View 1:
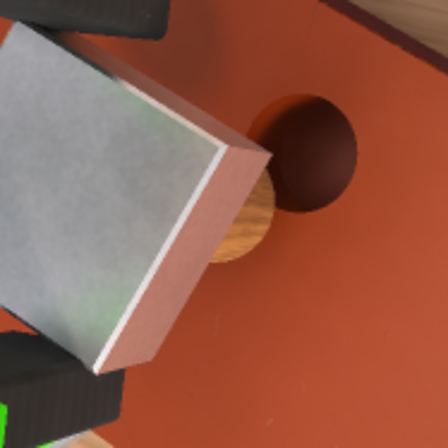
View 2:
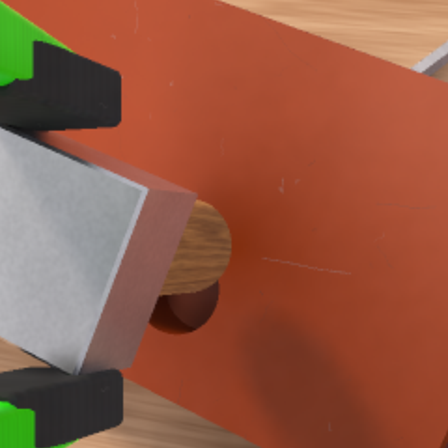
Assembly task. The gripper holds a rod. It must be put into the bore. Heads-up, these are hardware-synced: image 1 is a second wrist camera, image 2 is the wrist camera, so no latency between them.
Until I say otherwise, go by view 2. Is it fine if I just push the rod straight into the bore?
No. Tilt the rod's back end 2.8° toward the viewer, pivoting on its tip. Shift the rod 0.008 m toward the bottom of the picture and 0.007 m away from the viewer. Then push it straight in.
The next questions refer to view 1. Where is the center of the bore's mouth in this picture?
[299, 153]
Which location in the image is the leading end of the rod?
[221, 201]
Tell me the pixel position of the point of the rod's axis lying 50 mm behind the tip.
[70, 193]
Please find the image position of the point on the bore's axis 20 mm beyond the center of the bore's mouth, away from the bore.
[252, 147]
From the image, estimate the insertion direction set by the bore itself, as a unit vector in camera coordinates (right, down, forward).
[0.37, 0.00, 0.93]
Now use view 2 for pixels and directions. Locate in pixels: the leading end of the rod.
[192, 245]
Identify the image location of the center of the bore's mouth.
[176, 289]
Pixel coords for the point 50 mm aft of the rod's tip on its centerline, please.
[42, 245]
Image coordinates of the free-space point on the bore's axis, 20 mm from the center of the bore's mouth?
[133, 291]
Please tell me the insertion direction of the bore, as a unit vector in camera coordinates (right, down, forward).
[0.37, 0.00, 0.93]
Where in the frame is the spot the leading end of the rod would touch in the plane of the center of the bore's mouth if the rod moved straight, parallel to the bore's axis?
[211, 246]
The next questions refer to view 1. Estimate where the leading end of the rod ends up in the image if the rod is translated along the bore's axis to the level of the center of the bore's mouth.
[246, 202]
